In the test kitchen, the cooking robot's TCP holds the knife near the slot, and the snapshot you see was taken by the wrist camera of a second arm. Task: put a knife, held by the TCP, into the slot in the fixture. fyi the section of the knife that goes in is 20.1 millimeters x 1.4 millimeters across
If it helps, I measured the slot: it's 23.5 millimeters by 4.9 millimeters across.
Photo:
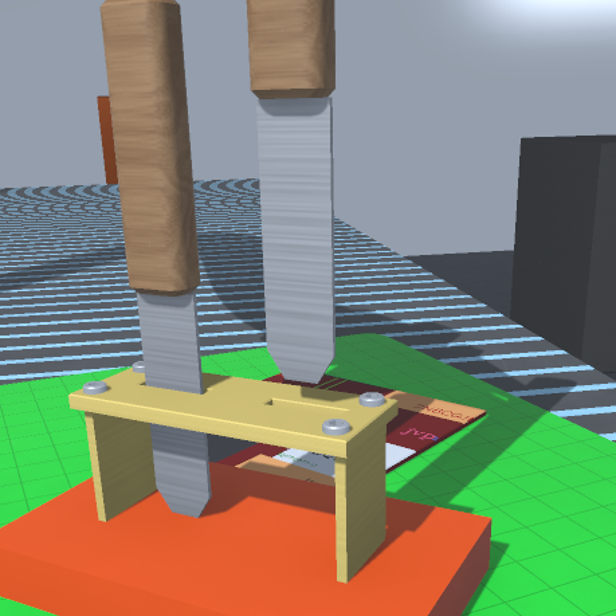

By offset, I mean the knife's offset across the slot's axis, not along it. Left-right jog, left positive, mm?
-1 mm

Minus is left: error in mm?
-1 mm

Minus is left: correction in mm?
1 mm
